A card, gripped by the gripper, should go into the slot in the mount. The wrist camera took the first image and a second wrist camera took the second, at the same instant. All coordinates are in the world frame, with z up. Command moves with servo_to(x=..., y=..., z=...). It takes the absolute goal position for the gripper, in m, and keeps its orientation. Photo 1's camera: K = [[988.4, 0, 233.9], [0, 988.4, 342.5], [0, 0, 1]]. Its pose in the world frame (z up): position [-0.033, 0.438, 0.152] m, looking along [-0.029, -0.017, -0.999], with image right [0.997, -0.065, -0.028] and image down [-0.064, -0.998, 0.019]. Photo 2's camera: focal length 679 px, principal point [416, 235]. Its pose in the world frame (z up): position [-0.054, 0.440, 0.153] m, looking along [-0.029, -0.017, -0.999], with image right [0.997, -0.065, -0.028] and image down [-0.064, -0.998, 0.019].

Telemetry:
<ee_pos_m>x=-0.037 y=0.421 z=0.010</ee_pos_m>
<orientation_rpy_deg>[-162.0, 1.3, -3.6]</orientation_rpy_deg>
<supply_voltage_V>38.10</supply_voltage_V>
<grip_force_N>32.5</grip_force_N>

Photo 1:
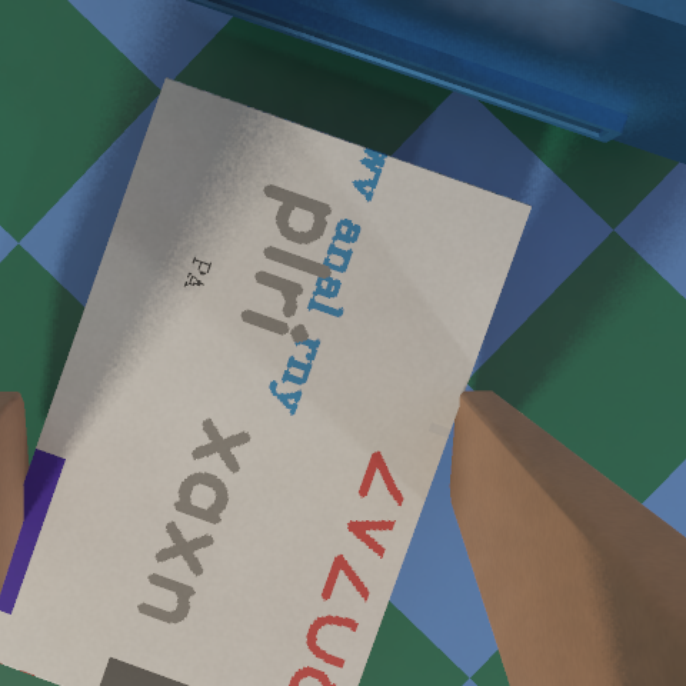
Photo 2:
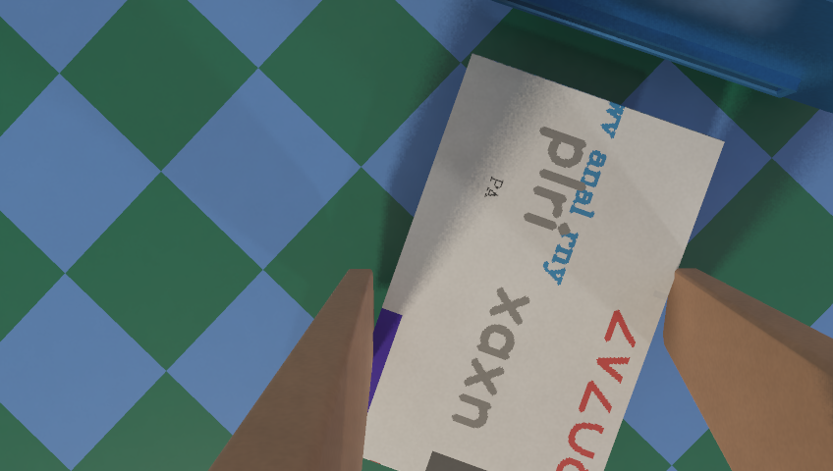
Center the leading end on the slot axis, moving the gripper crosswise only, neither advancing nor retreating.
servo_to(x=-0.035, y=0.420, z=0.019)

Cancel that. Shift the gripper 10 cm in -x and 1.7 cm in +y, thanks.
servo_to(x=-0.137, y=0.438, z=0.010)
